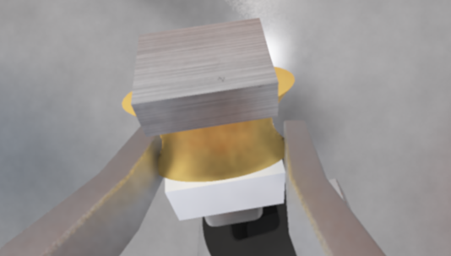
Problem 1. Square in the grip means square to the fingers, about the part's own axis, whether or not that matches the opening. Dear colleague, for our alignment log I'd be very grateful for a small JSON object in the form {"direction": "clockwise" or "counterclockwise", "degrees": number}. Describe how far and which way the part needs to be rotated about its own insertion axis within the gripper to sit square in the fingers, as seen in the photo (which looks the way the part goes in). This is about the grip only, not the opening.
{"direction": "clockwise", "degrees": 11}
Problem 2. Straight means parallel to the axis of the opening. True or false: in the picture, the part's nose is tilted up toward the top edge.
False
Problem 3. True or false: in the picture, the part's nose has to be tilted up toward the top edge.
True
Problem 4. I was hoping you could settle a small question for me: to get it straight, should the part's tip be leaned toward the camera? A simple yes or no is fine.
Yes
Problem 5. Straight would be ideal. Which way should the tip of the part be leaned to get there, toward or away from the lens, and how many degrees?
Toward the lens, 13°
